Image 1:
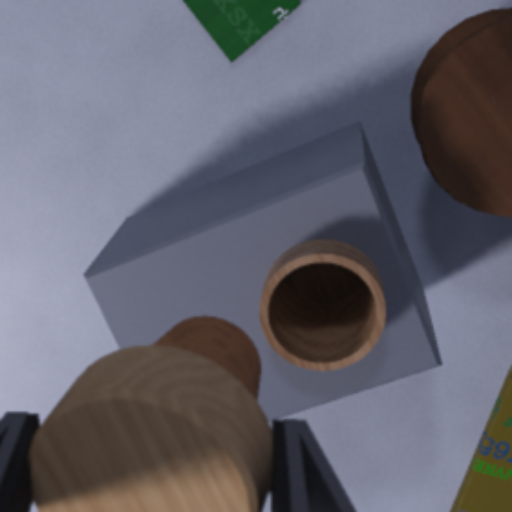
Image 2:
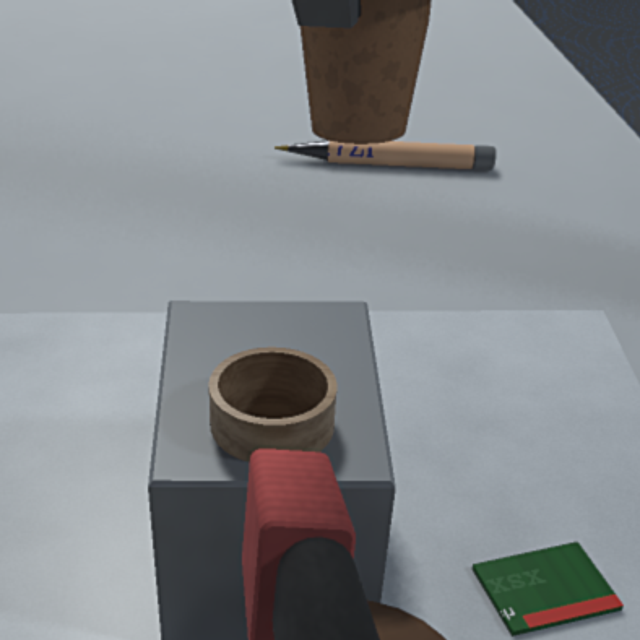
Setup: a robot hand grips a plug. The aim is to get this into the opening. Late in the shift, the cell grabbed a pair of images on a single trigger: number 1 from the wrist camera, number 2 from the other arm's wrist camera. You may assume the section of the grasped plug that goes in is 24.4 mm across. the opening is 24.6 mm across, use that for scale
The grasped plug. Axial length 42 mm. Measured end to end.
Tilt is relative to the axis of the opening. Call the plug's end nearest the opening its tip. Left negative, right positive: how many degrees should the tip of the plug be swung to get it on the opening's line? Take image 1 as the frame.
-6.5°

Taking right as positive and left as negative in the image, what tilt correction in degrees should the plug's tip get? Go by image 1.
-6.5°

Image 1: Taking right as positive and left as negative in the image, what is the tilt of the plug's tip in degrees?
6.5°

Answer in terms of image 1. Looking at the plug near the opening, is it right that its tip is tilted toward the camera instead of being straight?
Yes

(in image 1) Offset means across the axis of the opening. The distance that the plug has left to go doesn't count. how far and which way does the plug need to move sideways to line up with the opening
20.3 mm right

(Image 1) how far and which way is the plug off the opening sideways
20.3 mm left

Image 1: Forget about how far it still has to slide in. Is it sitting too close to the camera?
Yes

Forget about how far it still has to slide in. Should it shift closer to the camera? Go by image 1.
No
